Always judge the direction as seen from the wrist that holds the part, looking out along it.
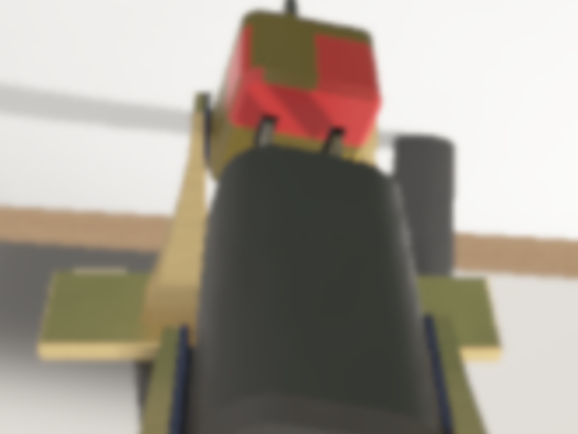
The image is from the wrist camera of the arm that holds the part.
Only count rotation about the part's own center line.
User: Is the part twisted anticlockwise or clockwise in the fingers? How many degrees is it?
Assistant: Clockwise, 17.0 degrees
